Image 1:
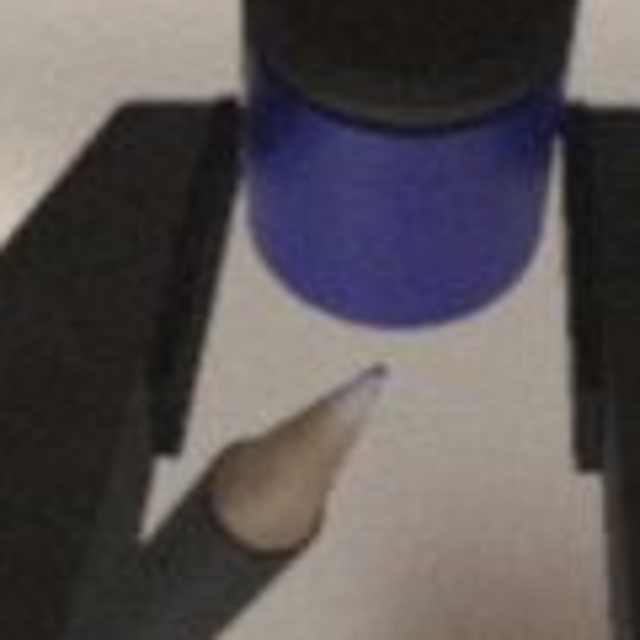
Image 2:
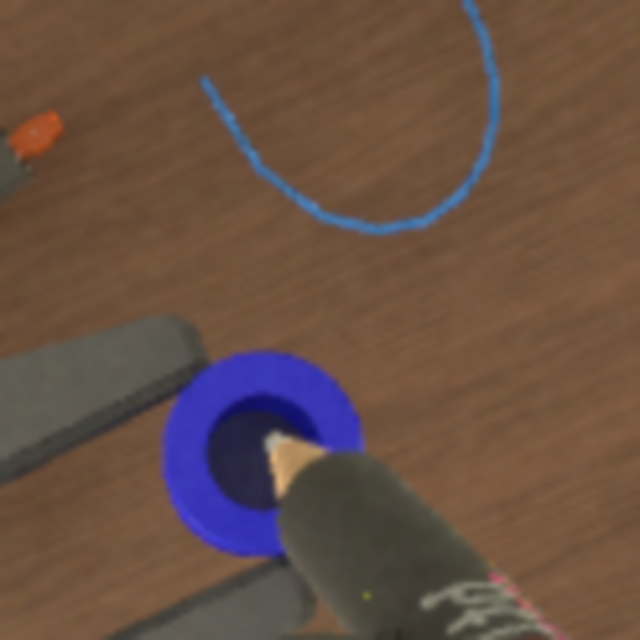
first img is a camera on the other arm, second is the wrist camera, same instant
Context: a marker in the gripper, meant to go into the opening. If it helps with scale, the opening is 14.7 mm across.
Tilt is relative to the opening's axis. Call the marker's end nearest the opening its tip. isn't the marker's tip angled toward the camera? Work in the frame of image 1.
yes
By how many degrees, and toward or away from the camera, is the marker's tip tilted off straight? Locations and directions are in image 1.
2 degrees, toward the camera.
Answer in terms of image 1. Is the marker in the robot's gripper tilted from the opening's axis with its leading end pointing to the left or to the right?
right
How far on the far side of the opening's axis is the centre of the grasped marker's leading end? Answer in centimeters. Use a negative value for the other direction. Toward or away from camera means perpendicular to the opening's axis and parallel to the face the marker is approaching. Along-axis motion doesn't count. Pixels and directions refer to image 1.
0.0
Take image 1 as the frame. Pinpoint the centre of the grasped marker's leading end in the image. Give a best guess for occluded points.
(380, 370)
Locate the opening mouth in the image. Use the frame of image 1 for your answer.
(394, 207)
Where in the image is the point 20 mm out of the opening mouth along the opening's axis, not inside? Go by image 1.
(385, 336)
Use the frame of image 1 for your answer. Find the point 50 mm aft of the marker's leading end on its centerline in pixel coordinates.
(202, 566)
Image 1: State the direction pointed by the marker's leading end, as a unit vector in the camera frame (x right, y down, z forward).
[0.34, -0.52, -0.79]
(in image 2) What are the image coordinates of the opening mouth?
(264, 452)
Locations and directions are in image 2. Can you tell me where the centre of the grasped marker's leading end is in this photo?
(273, 439)
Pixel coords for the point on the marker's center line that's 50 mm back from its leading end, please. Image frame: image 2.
(397, 577)
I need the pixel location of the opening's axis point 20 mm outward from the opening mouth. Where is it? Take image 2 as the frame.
(271, 441)
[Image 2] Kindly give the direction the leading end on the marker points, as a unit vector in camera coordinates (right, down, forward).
[-0.27, -0.38, 0.89]
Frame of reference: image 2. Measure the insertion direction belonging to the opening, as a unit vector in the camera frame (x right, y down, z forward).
[-0.09, -0.07, 0.99]
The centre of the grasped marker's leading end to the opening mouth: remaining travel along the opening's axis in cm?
2.6 cm
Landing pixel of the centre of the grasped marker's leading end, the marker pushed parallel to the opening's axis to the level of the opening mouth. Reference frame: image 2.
(264, 454)
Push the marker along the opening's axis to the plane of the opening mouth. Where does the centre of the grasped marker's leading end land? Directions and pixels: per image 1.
(391, 207)
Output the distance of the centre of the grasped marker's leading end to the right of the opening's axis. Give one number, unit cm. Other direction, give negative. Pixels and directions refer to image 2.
0.0
